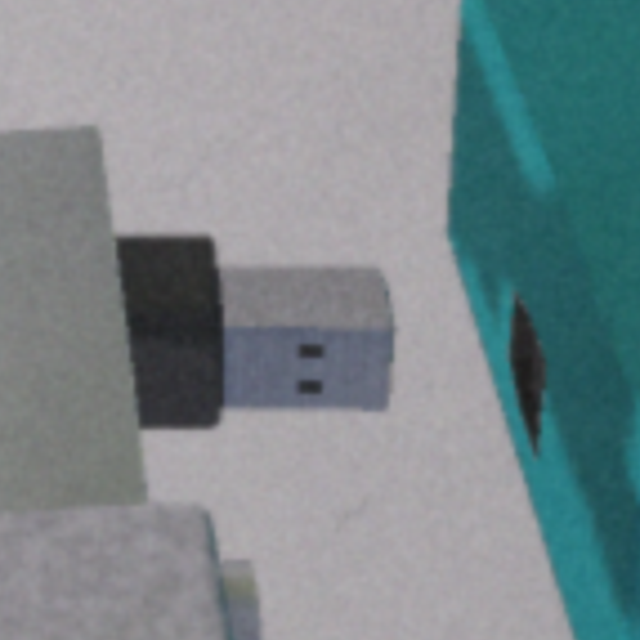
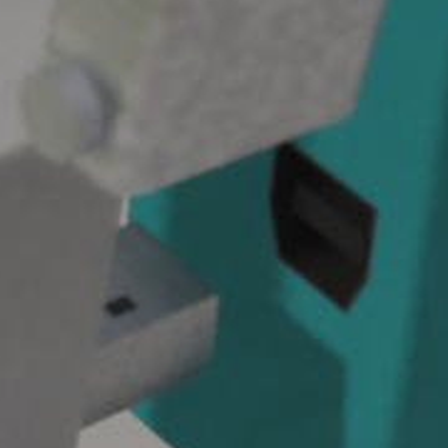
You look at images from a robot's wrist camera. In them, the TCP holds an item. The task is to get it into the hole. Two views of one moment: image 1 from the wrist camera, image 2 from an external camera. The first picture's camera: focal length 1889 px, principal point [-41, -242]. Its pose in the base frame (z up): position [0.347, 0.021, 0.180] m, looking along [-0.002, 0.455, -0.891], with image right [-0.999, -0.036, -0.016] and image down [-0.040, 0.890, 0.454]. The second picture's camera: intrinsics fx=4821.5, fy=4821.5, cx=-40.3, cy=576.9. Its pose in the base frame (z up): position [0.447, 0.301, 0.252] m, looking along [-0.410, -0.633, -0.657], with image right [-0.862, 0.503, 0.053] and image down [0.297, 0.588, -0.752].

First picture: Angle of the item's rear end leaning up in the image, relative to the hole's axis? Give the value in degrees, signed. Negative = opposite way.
2
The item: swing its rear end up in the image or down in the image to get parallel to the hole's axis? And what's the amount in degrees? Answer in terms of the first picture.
2° down
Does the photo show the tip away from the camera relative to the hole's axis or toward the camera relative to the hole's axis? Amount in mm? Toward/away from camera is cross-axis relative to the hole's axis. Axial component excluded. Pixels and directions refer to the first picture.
0.8 mm away
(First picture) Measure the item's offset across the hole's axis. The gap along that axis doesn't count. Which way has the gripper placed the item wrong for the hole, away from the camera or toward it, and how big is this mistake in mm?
Away from the camera, 0.8 mm.
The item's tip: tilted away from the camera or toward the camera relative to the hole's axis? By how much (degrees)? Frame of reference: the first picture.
1° toward
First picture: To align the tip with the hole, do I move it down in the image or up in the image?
down
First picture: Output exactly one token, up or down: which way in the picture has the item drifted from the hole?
up
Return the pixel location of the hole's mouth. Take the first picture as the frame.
[526, 368]
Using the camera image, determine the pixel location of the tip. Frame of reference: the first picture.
[385, 331]
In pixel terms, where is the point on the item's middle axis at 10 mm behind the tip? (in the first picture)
[245, 330]
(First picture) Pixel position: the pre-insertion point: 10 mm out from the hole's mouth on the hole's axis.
[383, 373]
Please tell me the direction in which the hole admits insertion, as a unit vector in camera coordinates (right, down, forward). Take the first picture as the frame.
[1.00, -0.05, -0.05]
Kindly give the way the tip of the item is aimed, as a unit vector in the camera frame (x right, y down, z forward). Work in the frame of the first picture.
[1.00, -0.02, -0.08]
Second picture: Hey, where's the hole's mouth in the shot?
[319, 228]
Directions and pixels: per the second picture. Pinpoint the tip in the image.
[176, 302]
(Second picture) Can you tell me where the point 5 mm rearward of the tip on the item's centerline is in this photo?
[108, 333]
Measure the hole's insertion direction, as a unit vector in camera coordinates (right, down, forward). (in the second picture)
[0.80, -0.36, 0.47]
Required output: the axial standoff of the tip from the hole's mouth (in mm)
9.4
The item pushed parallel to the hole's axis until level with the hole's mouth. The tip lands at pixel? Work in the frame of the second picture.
[299, 250]
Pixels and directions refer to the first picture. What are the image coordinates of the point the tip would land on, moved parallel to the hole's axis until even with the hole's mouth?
[518, 326]
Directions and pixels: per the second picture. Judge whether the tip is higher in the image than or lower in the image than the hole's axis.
lower
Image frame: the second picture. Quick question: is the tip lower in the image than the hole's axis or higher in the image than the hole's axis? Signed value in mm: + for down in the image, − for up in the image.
0.8
